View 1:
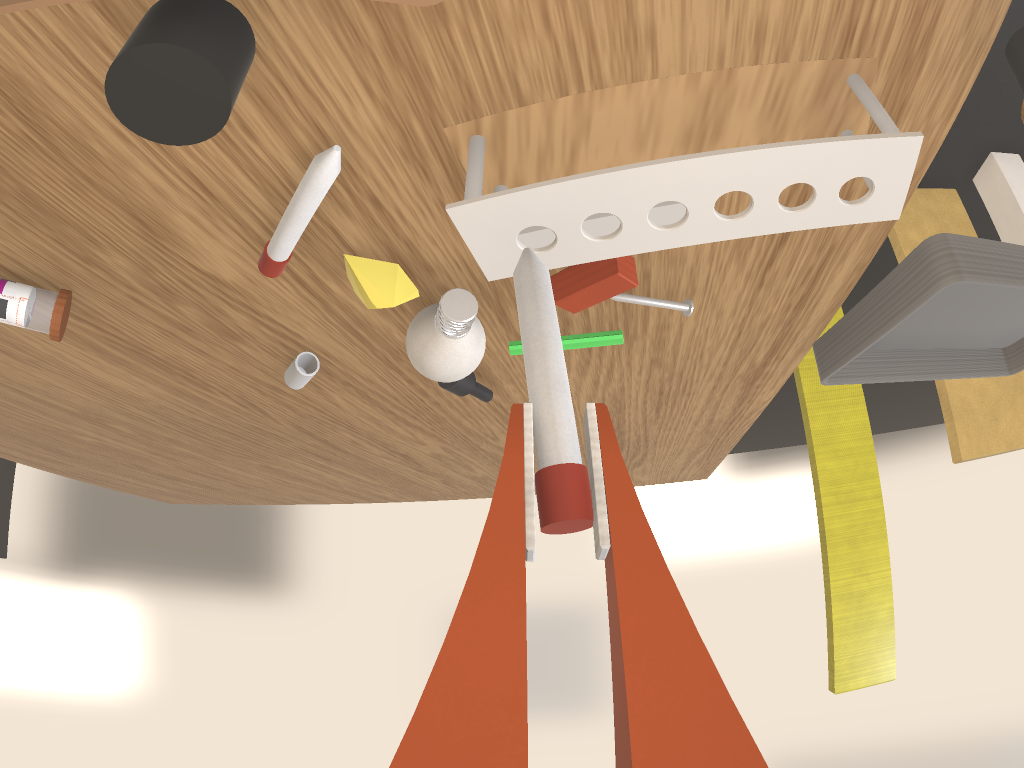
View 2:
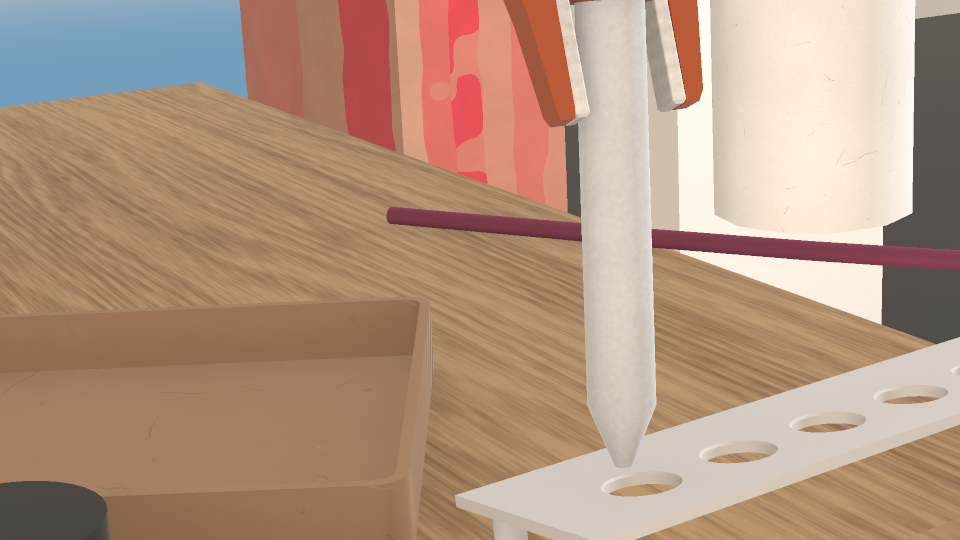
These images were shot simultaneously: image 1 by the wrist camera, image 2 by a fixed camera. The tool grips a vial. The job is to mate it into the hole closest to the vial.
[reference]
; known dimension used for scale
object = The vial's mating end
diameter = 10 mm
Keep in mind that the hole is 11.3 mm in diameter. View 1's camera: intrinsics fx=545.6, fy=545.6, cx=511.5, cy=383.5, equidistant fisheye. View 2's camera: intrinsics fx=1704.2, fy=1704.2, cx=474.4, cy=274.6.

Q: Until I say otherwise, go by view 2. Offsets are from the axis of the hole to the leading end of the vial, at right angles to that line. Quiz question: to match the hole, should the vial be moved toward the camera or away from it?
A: Away from it
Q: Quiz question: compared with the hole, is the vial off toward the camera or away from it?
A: Toward it
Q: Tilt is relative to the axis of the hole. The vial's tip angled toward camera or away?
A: toward
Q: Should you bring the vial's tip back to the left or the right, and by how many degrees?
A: The right, 5°
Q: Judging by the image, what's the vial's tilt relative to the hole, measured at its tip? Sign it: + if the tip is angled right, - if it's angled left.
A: -5°
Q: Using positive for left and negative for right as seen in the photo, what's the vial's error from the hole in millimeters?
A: +2.3 mm
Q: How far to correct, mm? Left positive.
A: -2.3 mm
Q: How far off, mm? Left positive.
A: 2.3 mm
